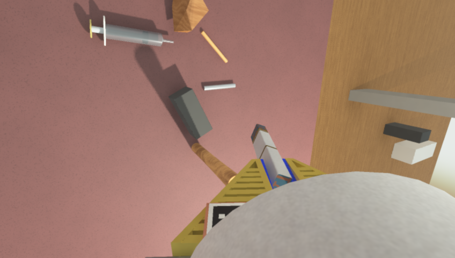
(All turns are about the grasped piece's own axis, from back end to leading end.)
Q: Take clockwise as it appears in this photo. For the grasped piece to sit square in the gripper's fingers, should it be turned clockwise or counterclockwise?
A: counterclockwise
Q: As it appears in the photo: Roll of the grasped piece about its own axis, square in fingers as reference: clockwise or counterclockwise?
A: clockwise
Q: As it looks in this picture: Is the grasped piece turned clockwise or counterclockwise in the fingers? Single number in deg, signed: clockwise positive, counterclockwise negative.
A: 21
